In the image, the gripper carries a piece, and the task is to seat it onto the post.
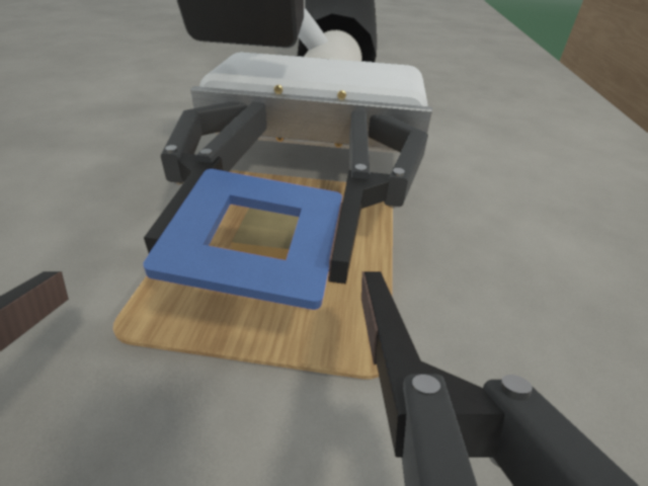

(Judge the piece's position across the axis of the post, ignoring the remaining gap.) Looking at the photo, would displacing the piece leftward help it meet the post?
No

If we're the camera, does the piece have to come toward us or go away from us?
away from us

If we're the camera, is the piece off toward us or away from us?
toward us

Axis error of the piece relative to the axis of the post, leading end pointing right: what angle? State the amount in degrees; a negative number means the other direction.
-4

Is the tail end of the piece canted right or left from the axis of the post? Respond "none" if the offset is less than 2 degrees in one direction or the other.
Right

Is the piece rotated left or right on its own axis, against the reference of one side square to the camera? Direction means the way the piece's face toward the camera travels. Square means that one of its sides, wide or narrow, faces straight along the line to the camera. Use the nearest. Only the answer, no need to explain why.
Left
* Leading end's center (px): (255, 234)
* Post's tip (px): (271, 226)
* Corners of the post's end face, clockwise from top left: (250, 205), (308, 212), (296, 250), (231, 242)
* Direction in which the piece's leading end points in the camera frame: [-0.12, 0.71, 0.69]
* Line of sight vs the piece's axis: 47 degrees
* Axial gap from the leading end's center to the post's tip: 10.7 mm
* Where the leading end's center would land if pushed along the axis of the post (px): (257, 258)
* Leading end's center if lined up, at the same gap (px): (270, 203)
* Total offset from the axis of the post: 19.4 mm
